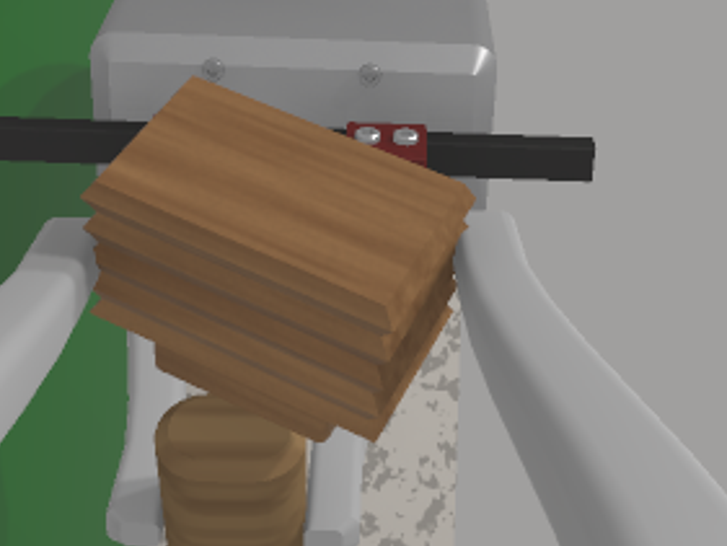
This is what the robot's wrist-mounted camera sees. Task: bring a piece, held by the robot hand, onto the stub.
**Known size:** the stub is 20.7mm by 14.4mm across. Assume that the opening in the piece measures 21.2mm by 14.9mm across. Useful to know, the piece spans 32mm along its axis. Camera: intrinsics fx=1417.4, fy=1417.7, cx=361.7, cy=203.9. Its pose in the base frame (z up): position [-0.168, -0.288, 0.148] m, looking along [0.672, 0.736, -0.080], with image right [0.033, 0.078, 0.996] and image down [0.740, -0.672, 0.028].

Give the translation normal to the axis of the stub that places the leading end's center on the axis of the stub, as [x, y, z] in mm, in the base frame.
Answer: [-0.2, -2.6, -5.4]
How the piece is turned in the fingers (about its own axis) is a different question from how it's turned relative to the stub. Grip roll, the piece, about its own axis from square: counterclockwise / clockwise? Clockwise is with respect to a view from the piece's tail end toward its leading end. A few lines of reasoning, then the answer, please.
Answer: Across its leading end, its midline runs from [188, 318] to [356, 394]
Square in the fingers, that would run from [174, 351] to [366, 360]
So it's rolled about 26° clockwise
Answer: Clockwise
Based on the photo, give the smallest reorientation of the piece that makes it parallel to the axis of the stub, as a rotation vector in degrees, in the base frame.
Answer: [0, -3, 0]
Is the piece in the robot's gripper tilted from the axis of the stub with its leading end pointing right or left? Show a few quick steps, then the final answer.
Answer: Leading end at [271, 356]
30 mm back along its center line: [281, 193]
If it were straight, that would be at [267, 193]
The difference has a component of 14.0 px right
At about 8.75 px/mm, that's 14.0 / 8.75 = 1.6 mm
Its tail end leans asin(1.6 / 30) = 3° that way, so its leading end points left
Answer: Left
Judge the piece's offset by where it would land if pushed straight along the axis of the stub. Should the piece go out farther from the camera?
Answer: No
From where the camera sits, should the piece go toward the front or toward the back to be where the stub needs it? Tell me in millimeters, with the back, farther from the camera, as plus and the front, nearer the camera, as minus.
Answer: -1.7 mm
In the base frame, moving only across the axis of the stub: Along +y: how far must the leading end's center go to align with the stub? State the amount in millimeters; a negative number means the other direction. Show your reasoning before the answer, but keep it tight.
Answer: Move right ≈ -5.8 mm, along [0.06, 0.17, 0.98]
Move farther from the camera ≈ -1.7 mm, along [-0.07, 0.98, -0.16]
y: -5.8 × 0.17 + -1.7 × 0.98 = -2.7 mm
Answer: -2.7
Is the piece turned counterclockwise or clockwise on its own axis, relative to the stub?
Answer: Clockwise
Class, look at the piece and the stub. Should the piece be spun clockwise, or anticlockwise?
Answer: anticlockwise
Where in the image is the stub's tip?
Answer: [230, 428]
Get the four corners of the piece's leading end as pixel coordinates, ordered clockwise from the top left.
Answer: [223, 273], [387, 345], [323, 447], [150, 367]
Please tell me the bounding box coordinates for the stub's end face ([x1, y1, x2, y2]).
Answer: [168, 396, 291, 460]
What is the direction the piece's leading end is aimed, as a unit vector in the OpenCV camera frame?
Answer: [-0.09, 0.70, 0.71]
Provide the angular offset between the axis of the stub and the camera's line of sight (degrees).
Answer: 35 degrees
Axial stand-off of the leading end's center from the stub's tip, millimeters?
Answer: 13.1 mm
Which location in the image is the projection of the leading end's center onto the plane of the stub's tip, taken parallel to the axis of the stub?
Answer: [272, 415]
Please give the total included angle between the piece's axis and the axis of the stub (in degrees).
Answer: 3 degrees
